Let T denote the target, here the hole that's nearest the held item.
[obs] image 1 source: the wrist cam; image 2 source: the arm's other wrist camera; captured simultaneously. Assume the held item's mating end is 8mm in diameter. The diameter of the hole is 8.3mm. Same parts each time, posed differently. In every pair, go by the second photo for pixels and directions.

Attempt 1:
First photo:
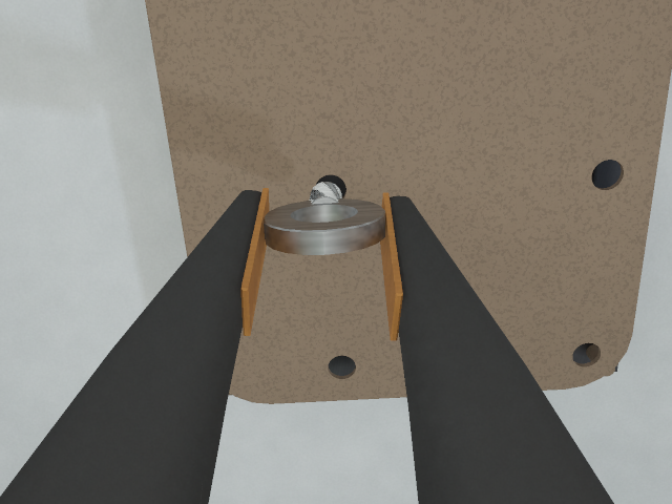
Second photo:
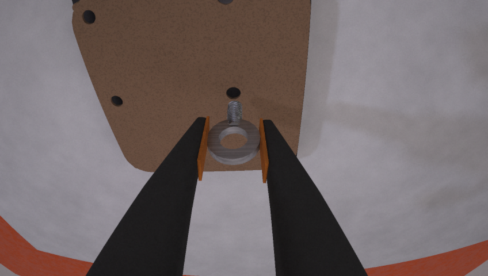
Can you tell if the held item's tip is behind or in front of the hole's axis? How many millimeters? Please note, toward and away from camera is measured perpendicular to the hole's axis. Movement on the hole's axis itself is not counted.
1 mm behind
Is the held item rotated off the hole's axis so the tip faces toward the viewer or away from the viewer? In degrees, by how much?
6 deg toward
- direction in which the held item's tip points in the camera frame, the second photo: [0.01, -0.75, 0.66]

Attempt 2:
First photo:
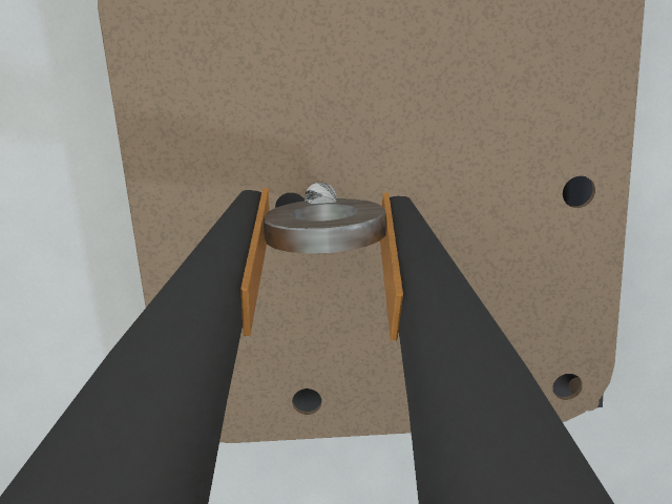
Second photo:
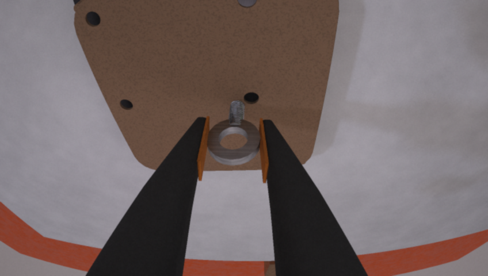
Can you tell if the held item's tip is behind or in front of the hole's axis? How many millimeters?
3 mm behind
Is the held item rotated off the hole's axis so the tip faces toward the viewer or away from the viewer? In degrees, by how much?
1 deg toward
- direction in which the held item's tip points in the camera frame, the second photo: [0.06, -0.76, 0.65]

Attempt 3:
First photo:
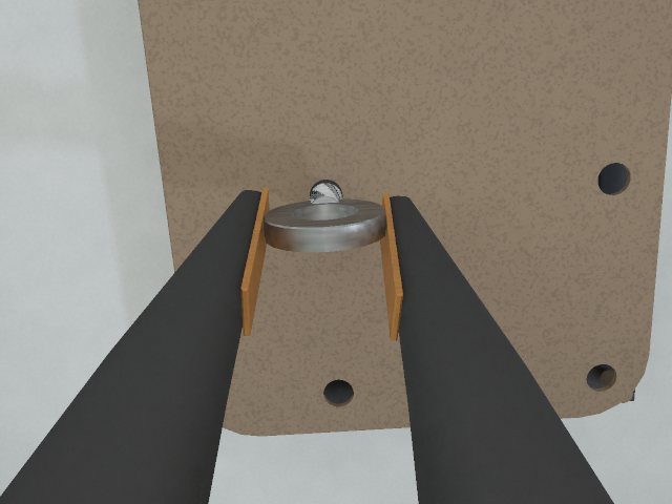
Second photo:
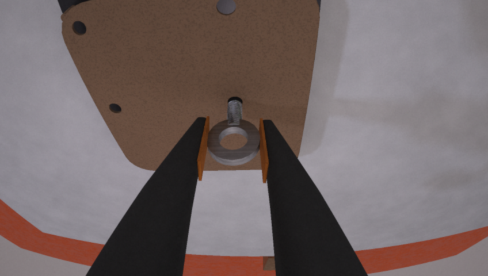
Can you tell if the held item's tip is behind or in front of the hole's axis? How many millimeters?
0 mm
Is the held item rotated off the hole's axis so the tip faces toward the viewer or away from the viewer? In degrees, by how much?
0 deg
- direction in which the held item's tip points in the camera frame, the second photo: [0.01, -0.76, 0.65]
